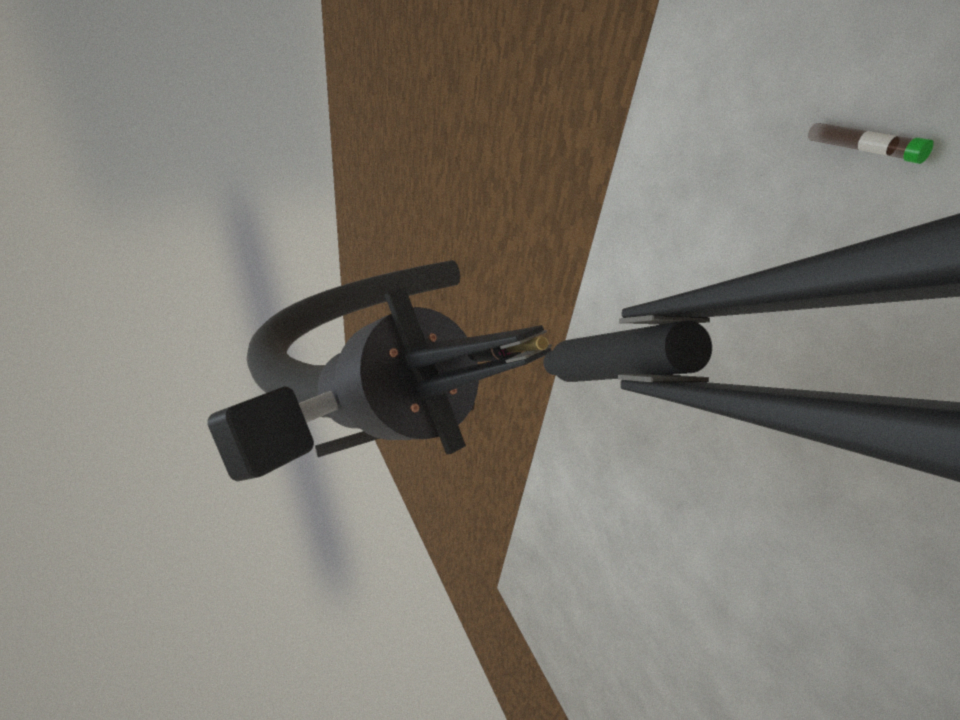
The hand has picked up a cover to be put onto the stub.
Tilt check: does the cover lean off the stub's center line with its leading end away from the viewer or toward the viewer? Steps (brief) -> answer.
If it were straight, the cover would be seen about 23° from end-on
It's seen about 20° from end-on
Its rear end leans 23 - 20 = 3° toward the viewer, so its leading end points away from the viewer
Final answer: Away
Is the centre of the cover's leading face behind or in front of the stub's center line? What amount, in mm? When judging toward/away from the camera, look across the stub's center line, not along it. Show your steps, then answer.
Leading end at [554, 362], stub at [542, 343]
Gap along the axis ≈ 11.3 mm
Pushed straight on, it lands at [544, 362]
Its miss has a component of 0.3 px away from the viewer
Scale that way ≈ 2.25 px/mm
Offset = 0.3 / 2.25 = 0.1 mm
Final answer: Behind, 0.1 mm
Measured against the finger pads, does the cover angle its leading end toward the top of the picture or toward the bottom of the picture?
Down
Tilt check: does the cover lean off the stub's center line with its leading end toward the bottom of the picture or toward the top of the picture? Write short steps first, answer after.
Leading end at [554, 362]
50 mm back along its center line: [611, 356]
If it were straight, that would be at [618, 361]
The difference has a component of 5.7 px toward the top of the picture
At about 3.26 px/mm, that's 5.7 / 3.26 = 1.7 mm
Its rear end leans asin(1.7 / 50) = 2° that way, so its leading end points toward the bottom of the picture
Final answer: Down
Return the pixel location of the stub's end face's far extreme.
[548, 342]
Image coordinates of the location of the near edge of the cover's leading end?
[543, 363]
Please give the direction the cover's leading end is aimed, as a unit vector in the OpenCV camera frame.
[-0.21, 0.05, 0.98]
